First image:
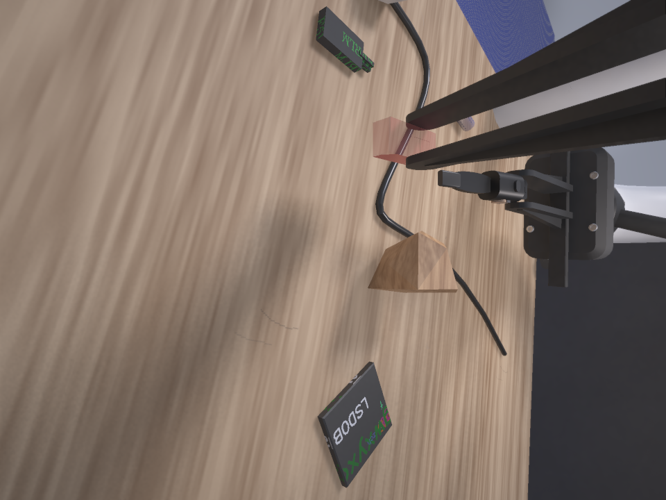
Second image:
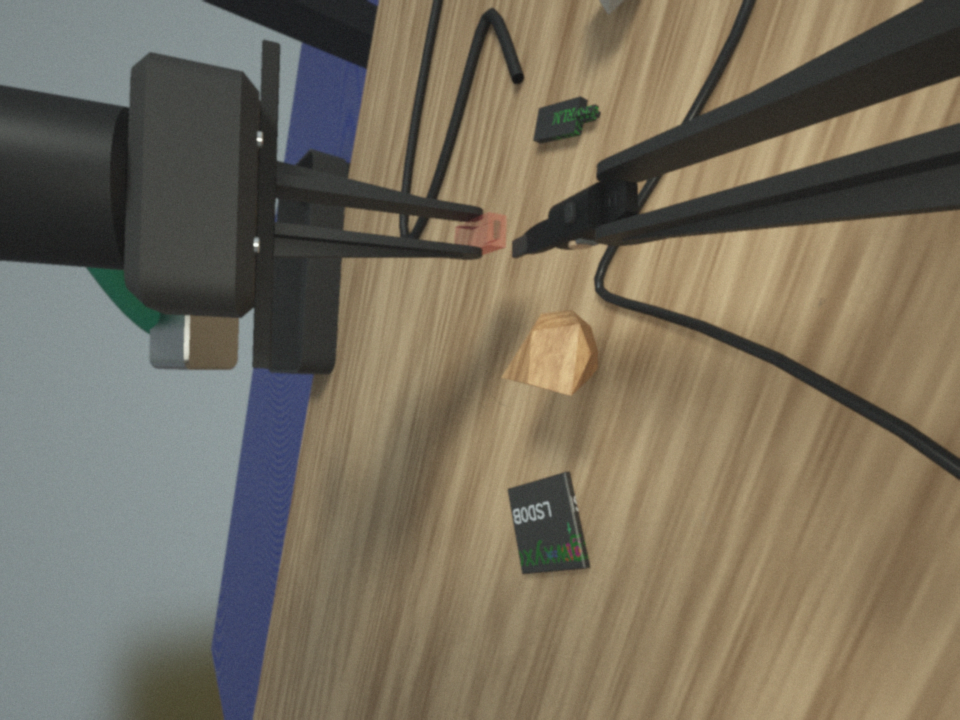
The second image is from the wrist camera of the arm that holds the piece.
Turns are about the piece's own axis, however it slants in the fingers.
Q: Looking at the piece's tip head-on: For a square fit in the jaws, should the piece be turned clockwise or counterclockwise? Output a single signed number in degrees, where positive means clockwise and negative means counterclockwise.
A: 0
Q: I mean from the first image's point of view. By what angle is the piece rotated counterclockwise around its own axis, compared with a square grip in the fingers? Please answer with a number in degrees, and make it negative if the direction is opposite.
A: 0
